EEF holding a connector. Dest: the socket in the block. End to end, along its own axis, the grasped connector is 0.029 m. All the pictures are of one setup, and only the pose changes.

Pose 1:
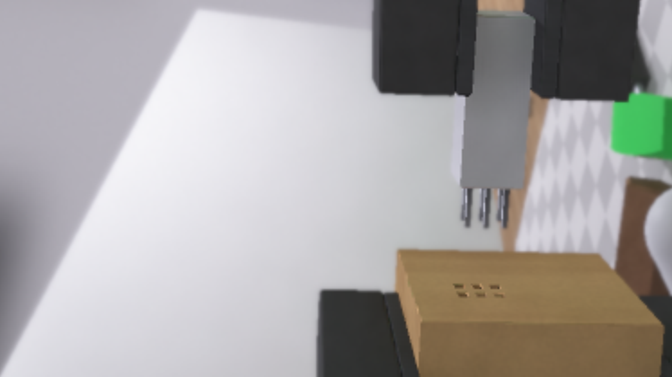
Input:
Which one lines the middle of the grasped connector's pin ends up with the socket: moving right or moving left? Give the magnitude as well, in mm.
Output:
0.0 mm
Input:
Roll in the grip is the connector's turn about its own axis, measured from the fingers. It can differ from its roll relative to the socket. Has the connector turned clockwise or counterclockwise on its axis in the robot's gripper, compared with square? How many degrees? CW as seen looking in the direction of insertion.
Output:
0°
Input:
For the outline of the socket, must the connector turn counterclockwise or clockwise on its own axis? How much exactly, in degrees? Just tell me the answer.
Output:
0°
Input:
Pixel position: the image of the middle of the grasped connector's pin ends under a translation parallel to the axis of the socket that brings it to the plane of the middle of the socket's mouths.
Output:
[479, 290]

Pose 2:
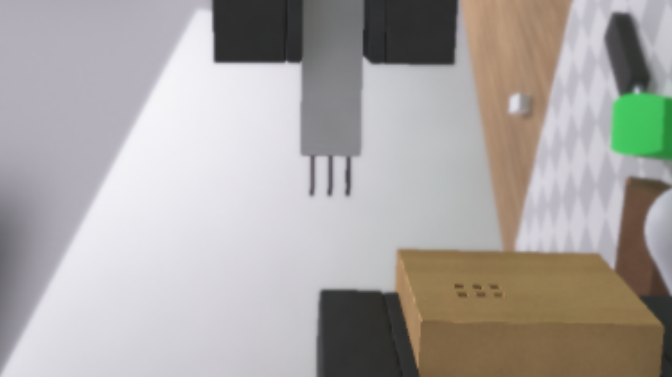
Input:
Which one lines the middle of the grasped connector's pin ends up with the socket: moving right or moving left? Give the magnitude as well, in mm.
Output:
right, 21.6 mm
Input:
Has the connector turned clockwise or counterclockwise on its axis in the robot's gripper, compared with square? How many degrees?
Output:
clockwise, 4°
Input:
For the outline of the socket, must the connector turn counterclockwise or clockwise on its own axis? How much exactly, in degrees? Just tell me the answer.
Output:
counterclockwise, 4°
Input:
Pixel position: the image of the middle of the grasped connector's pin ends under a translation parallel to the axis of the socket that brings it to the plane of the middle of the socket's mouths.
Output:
[326, 268]

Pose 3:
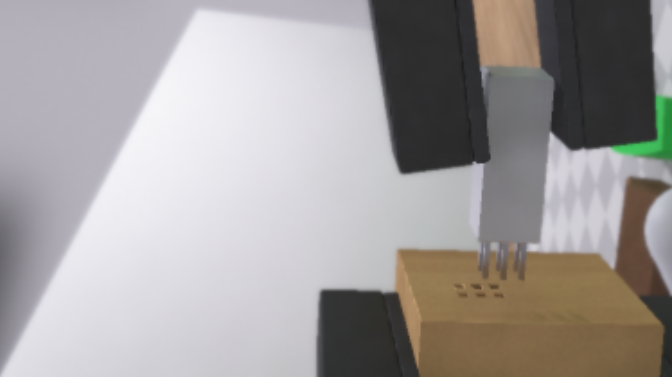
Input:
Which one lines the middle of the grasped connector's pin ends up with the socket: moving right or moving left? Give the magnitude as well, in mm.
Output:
left, 2.8 mm
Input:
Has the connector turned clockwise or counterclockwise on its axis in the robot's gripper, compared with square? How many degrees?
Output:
0°
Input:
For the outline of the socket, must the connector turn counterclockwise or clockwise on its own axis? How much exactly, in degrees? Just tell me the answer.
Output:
counterclockwise, 1°
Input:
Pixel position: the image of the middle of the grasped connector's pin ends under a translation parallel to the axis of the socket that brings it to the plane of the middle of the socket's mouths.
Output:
[500, 285]

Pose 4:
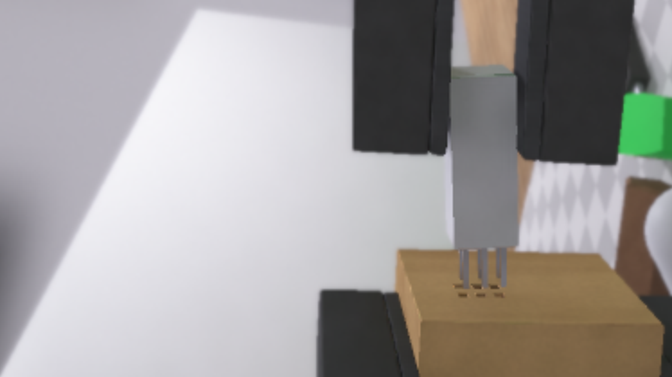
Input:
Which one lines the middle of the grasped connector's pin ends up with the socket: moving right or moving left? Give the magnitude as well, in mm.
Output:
left, 0.4 mm
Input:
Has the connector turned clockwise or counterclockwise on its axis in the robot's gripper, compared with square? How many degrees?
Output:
counterclockwise, 4°
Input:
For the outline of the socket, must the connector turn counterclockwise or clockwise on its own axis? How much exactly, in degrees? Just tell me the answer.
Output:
counterclockwise, 1°
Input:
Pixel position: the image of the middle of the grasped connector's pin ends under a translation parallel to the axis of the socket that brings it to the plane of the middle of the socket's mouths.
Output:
[481, 298]

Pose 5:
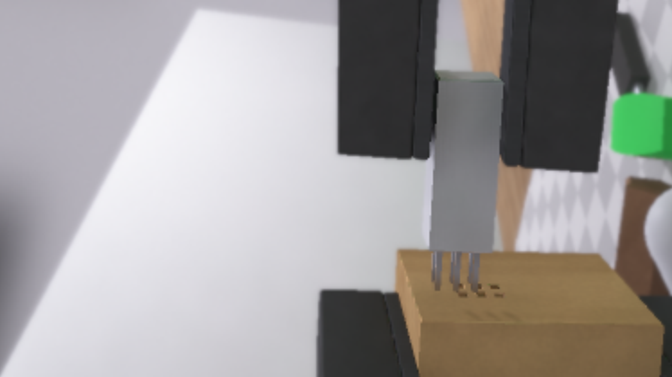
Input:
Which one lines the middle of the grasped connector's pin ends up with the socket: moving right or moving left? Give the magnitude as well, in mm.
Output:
right, 3.4 mm
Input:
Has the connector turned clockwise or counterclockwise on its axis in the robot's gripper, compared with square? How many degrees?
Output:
counterclockwise, 7°
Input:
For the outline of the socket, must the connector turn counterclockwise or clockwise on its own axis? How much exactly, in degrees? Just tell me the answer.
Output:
counterclockwise, 1°
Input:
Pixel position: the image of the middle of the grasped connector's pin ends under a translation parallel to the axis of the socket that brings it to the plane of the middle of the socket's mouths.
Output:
[453, 294]

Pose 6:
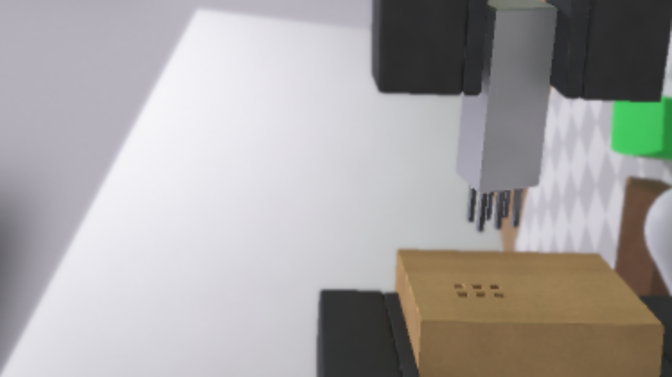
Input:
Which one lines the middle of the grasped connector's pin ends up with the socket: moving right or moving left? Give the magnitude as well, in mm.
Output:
left, 1.1 mm
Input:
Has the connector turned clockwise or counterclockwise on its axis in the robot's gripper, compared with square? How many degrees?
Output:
counterclockwise, 17°
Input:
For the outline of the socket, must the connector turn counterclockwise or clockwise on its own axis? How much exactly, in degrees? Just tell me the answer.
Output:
clockwise, 17°
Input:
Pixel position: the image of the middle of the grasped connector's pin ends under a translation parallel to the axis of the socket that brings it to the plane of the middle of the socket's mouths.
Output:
[486, 316]
